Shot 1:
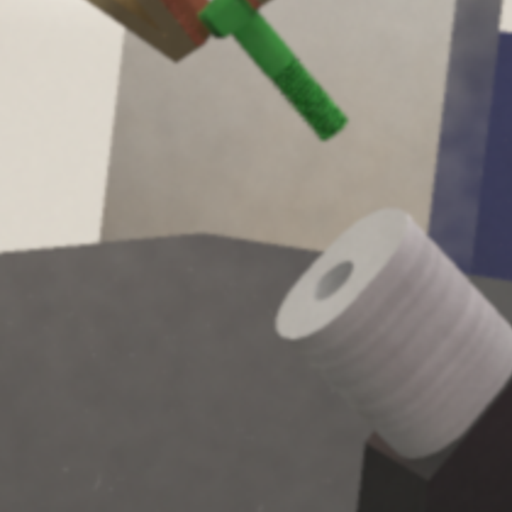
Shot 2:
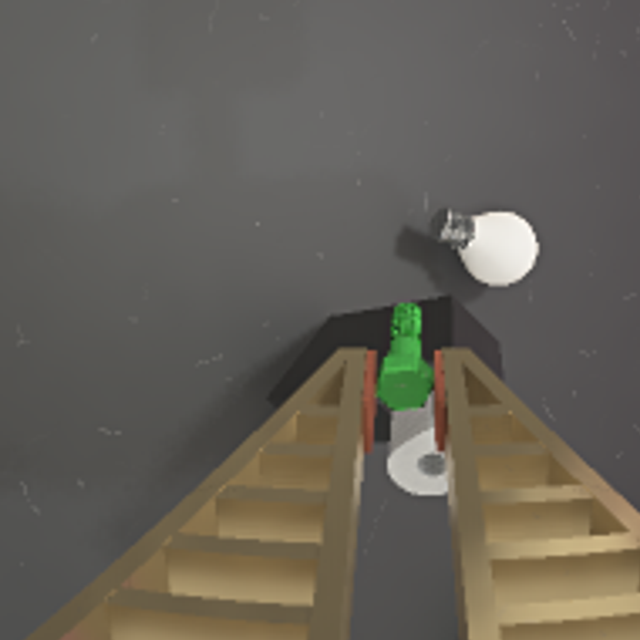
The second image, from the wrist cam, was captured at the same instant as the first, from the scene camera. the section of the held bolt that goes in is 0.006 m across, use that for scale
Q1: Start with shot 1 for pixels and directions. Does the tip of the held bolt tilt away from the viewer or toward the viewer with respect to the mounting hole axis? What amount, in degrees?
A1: Toward, 3 degrees

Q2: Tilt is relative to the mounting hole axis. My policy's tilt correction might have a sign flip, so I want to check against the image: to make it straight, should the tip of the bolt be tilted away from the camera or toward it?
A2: The tip should be tilted away from the camera.

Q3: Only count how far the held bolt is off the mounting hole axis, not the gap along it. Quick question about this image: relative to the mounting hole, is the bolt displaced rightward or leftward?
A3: It's displaced rightward.

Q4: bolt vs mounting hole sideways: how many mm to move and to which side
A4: 15.4 mm, left

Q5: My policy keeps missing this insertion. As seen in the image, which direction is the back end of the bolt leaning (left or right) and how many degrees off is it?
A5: Right, 2 degrees

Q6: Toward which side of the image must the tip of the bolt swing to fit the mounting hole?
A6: Right

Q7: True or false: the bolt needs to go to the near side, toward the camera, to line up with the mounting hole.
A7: True

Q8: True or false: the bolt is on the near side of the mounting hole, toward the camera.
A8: False

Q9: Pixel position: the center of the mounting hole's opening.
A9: [332, 280]

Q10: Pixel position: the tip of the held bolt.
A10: [334, 130]

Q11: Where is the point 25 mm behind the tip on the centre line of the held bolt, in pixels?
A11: [236, 12]

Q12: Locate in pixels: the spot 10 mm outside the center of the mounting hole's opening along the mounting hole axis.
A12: [285, 231]

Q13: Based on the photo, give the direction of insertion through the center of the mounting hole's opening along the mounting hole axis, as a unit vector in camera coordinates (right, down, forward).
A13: [0.65, 0.70, 0.28]

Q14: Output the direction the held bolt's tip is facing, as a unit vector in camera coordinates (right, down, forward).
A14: [0.63, 0.74, 0.24]

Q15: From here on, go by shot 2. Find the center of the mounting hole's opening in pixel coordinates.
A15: [432, 465]

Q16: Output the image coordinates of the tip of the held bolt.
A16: [407, 314]

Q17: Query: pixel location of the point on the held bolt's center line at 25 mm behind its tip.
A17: [404, 380]

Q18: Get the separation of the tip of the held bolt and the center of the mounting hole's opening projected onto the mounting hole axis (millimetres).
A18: 1.7 mm

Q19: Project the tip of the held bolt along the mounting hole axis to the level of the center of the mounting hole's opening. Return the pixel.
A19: [407, 310]

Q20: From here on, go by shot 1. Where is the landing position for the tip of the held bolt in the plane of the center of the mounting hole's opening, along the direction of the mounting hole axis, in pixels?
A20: [341, 137]
